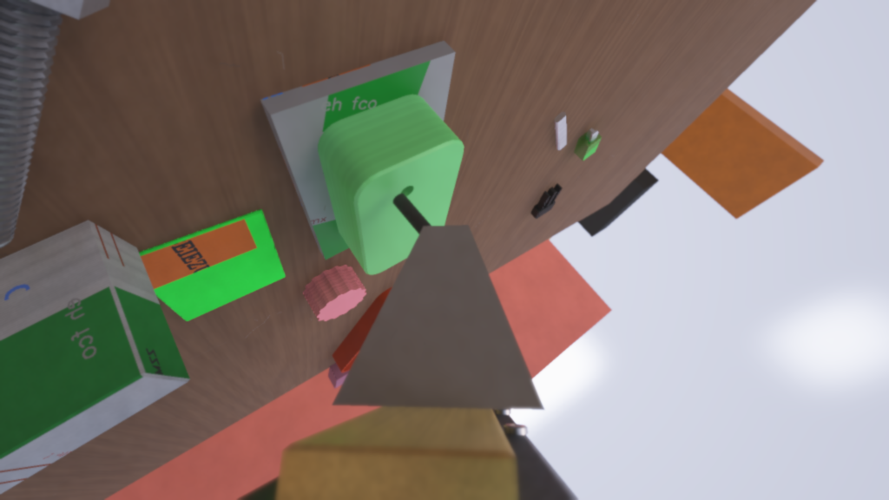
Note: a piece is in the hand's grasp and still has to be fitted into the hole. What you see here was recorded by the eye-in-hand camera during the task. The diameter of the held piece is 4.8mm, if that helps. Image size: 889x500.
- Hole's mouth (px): [407, 191]
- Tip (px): [398, 199]
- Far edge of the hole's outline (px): [409, 194]
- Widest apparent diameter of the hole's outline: 16 px
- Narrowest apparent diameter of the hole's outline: 8 px
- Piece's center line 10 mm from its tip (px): [416, 219]
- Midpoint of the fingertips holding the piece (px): [448, 235]
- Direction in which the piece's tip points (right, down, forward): [-0.60, -0.71, 0.37]
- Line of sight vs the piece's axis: 57°
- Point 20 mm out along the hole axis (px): [439, 234]
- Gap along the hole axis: 0.0036 m
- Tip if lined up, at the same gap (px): [412, 198]
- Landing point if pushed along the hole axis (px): [393, 191]
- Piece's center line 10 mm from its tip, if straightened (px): [415, 221]

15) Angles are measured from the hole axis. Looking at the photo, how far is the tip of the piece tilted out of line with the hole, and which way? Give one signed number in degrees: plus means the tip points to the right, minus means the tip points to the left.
-3°

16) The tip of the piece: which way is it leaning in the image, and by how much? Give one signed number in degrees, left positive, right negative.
3°

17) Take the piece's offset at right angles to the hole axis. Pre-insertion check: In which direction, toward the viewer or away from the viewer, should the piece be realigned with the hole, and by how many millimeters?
Away from the viewer, 5.9 mm

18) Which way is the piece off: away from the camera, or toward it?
toward

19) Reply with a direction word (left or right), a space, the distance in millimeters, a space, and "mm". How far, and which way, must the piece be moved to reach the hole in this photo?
right 3.7 mm

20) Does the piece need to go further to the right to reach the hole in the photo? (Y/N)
Y
